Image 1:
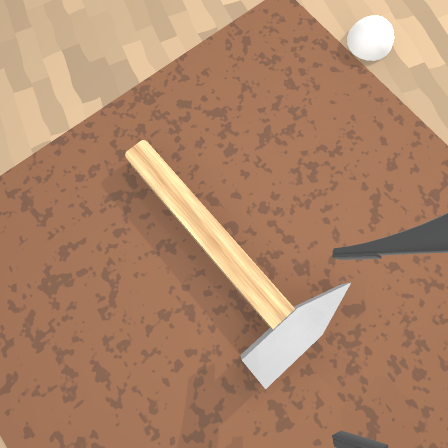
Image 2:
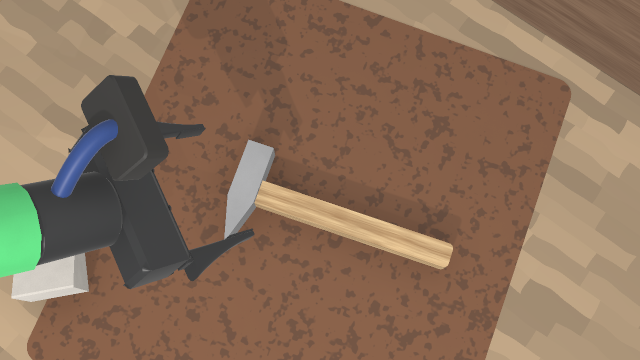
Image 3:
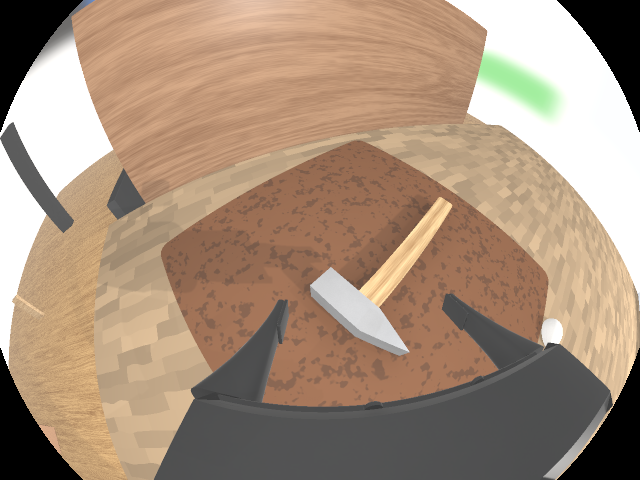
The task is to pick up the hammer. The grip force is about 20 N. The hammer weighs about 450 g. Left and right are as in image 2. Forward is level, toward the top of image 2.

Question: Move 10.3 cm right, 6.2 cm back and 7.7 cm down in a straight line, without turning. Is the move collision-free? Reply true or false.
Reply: false
